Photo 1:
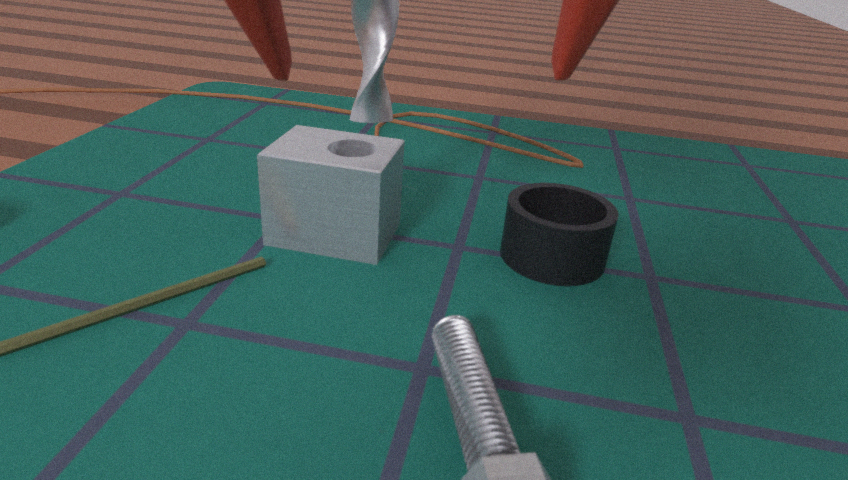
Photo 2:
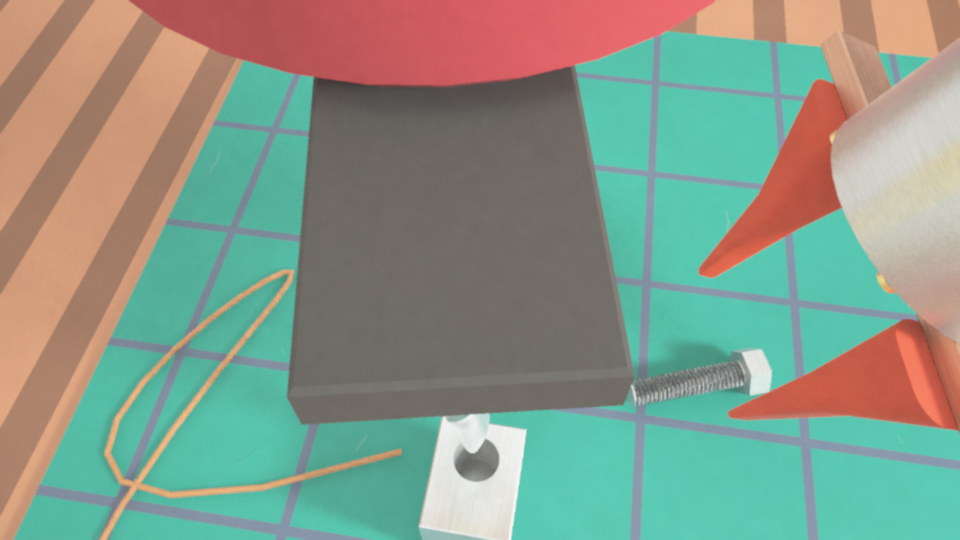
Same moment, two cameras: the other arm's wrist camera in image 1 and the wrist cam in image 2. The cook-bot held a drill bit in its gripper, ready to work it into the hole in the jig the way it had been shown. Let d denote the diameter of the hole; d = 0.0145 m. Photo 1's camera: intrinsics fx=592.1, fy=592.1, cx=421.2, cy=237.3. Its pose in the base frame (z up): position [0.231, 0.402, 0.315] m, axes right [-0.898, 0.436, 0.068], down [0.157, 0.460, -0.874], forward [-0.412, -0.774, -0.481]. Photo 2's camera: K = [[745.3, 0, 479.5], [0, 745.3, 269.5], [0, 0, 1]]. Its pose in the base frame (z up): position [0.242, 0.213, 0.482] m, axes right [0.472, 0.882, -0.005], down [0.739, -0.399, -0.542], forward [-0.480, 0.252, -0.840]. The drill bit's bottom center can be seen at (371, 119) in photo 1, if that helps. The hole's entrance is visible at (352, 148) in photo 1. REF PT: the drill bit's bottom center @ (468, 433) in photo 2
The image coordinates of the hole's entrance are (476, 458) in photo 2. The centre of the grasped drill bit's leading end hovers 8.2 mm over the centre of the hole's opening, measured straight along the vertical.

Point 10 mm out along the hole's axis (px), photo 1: (352, 114)
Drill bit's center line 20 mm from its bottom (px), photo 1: (373, 48)
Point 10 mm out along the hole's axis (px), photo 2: (476, 448)
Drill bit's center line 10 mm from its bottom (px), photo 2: (467, 421)
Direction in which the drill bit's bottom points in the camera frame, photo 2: [0.00, 0.54, 0.84]
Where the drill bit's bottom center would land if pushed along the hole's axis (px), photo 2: (468, 443)
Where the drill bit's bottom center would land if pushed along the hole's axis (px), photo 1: (371, 146)
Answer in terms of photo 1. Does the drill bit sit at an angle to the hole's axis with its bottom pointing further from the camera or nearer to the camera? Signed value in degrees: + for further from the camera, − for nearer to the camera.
0.2
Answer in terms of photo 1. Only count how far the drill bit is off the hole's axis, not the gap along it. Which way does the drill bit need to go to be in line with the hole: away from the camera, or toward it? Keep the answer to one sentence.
It needs to go toward the camera.
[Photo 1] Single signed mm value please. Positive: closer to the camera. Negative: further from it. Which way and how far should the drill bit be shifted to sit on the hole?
2
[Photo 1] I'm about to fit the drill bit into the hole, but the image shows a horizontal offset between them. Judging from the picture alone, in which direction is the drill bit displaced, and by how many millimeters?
Right, 5 mm.
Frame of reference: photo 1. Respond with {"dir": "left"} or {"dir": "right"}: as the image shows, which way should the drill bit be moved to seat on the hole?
{"dir": "left"}
